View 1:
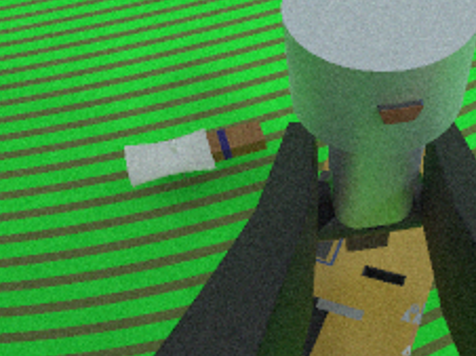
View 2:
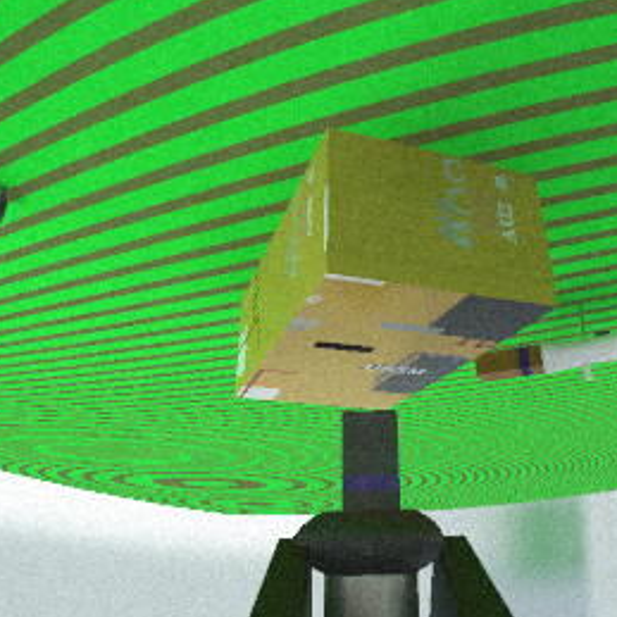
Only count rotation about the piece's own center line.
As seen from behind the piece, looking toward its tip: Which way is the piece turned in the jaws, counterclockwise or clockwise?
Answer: counterclockwise
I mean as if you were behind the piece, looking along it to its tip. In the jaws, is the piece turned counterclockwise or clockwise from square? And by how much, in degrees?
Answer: 8° counterclockwise
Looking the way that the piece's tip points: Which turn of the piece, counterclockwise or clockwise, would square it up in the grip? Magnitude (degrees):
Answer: 8° clockwise
